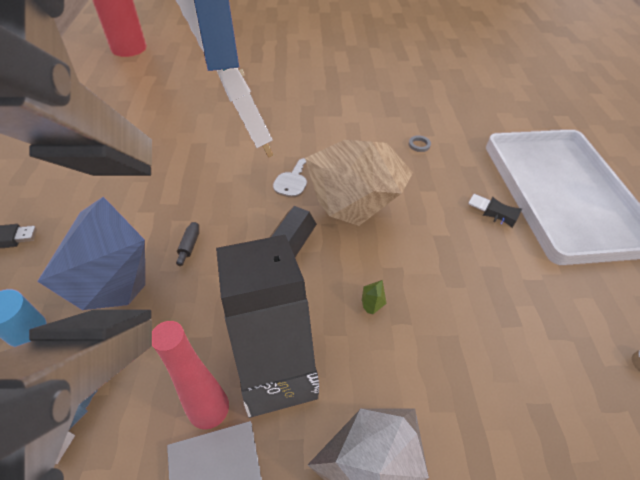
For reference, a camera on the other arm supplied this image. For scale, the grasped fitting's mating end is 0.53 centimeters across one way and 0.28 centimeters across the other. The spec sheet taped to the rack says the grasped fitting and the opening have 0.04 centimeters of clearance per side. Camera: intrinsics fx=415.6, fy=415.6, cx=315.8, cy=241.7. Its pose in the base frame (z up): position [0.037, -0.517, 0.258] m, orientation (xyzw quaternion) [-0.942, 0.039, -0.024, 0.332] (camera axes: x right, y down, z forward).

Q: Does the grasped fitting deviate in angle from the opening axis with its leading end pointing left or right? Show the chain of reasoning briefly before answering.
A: Leading end at (270, 154)
50 mm back along its center line: (212, 41)
If it were straight, that would be at (252, 28)
The difference has a component of 40.7 px left
At about 2.67 px/mm, that's 40.7 / 2.67 = 15.2 mm
Its back end leans asin(15.2 / 50) = 18° that way, so its leading end points right
Answer: Right
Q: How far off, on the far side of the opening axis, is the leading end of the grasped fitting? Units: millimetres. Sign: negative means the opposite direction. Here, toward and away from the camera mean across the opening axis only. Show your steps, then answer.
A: Leading end at (270, 154), opening at (276, 258)
Gap along the axis ≈ 59.1 mm
Pushed straight in, it lands at (285, 265)
Its miss has a component of 7.9 px toward the camera
Scale that way ≈ 1.01 px/mm
Offset = 7.9 / 1.01 = 7.8 mm
Answer: -7.8
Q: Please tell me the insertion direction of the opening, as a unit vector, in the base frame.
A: [0.07, -0.37, -0.93]
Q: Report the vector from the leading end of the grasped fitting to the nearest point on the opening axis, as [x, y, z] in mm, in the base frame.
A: [-4.5, 6.9, -3.1]
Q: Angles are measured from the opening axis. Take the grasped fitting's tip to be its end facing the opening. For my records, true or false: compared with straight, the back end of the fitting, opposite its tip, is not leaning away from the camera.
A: True
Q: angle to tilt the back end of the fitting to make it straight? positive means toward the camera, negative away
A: -8°
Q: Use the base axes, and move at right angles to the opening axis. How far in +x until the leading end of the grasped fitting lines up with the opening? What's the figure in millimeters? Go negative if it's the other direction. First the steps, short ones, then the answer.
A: Move right ≈ -4.1 mm, along [1.00, 0.08, 0.04]
Move away from the camera ≈ 7.8 mm, along [-0.06, 0.93, -0.37]
x: -4.1 × 1.0 + 7.8 × -0.06 = -4.6 mm
Answer: -4.6
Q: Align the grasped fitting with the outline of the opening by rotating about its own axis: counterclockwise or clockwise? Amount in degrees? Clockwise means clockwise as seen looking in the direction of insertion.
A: Unclear from this view: somewhere between 8° clockwise and 32° counterclockwise. I'd look again from closer, or from another side.
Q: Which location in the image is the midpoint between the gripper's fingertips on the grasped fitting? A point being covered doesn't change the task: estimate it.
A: (221, 64)
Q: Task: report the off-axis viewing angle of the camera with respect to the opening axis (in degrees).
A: 59
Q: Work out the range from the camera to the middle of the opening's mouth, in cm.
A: 22.2 cm
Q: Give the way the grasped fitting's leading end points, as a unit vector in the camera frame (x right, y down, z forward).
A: [0.36, 0.71, 0.61]
